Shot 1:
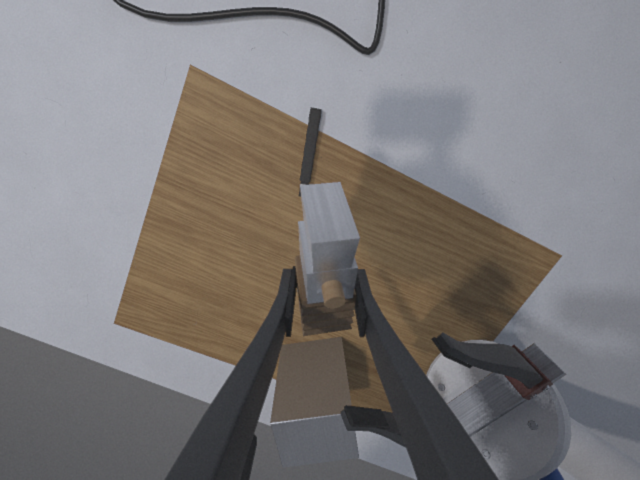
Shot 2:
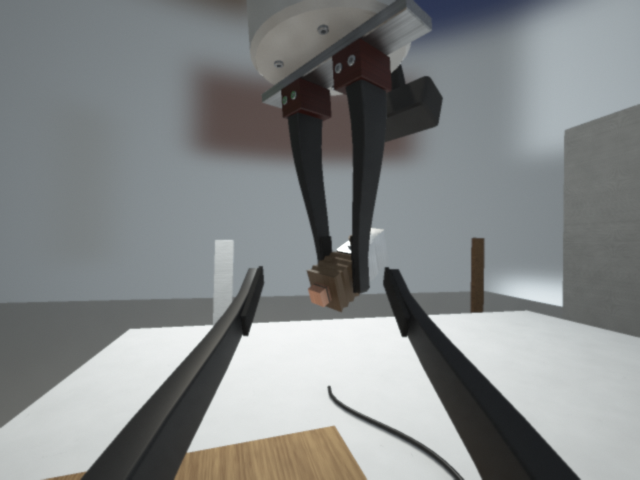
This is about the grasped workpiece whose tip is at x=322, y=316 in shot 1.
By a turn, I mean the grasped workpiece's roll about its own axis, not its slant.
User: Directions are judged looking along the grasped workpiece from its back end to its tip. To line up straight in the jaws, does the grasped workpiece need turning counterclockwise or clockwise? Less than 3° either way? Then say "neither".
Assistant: Clockwise
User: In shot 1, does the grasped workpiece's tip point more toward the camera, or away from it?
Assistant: Away
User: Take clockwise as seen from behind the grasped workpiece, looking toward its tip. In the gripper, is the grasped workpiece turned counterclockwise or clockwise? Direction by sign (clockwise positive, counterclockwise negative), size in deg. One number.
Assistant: -9
